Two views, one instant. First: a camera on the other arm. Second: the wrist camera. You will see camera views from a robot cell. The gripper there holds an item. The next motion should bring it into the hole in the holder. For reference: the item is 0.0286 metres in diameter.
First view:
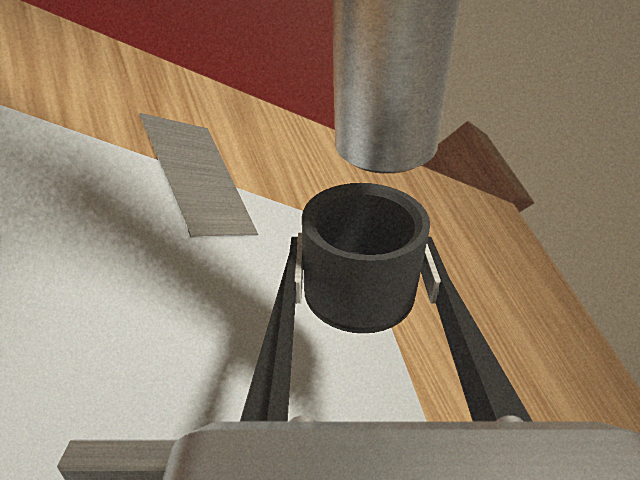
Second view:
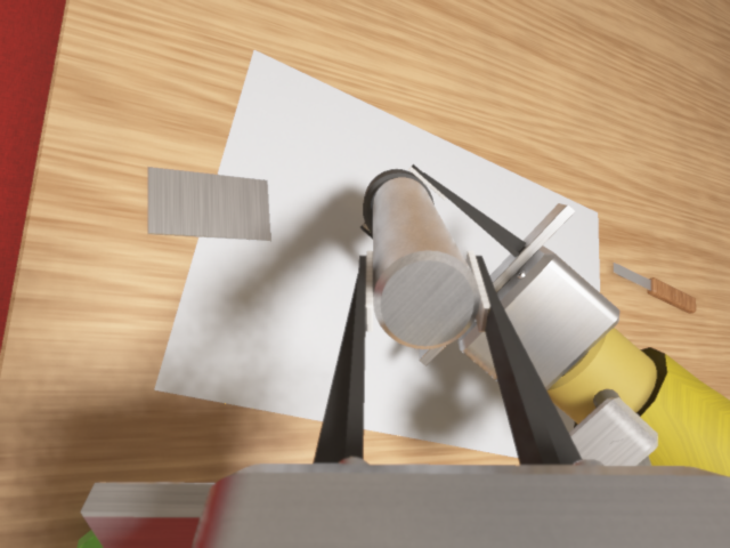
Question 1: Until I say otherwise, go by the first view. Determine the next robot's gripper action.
Swing the item's back end 2 degrees right and 3 degrees to the far side, pivoting on its tip. Shift the item 4 mm left and 4 mm to the near side. Then slide it straight in.
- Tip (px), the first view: [385, 149]
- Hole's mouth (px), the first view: [365, 217]
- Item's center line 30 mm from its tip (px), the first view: [392, 39]
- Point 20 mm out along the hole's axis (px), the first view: [370, 160]
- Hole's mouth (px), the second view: [398, 209]
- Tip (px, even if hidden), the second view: [401, 205]
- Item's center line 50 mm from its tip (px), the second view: [407, 230]
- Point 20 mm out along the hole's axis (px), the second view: [400, 215]
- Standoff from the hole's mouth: 22 mm
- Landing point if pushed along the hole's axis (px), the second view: [399, 199]
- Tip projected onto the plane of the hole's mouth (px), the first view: [378, 210]
